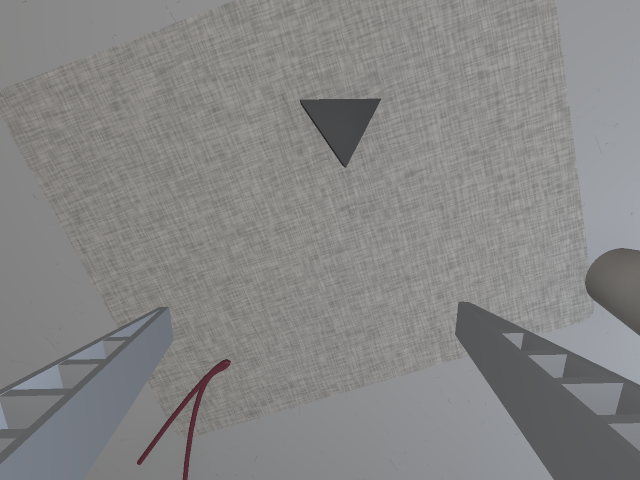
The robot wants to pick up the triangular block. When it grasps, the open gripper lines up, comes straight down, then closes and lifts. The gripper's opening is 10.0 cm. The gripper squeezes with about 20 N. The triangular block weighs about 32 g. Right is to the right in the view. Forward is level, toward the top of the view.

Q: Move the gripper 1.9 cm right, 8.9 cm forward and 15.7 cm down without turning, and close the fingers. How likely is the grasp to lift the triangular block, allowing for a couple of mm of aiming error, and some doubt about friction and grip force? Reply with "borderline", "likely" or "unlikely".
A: likely

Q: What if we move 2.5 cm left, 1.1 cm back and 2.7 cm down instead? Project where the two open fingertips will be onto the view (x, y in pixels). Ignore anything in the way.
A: (140, 316) and (371, 312)

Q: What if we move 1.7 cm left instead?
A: (122, 324) and (409, 318)
